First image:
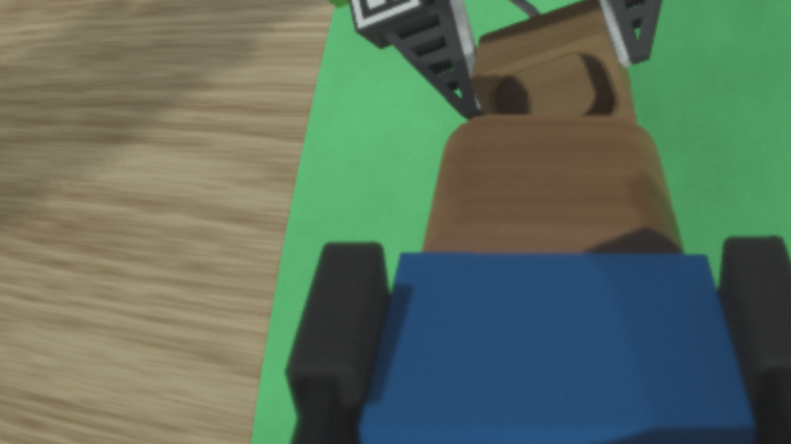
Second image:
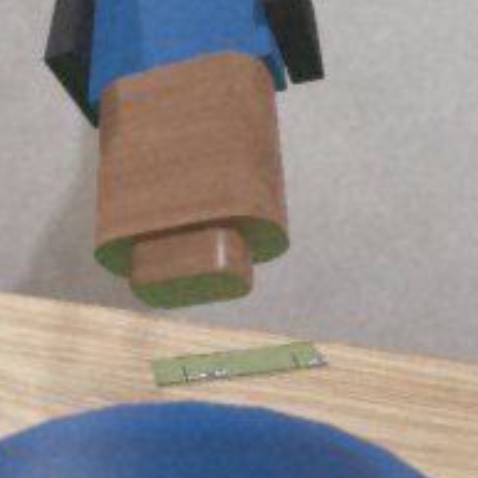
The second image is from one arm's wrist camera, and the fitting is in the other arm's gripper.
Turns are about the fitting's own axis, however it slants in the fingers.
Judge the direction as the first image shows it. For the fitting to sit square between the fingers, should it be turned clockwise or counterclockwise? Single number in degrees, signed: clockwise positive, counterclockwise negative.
-2
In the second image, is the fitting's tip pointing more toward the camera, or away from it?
toward
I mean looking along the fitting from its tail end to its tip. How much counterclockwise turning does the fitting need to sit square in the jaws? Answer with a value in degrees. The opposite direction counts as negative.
2
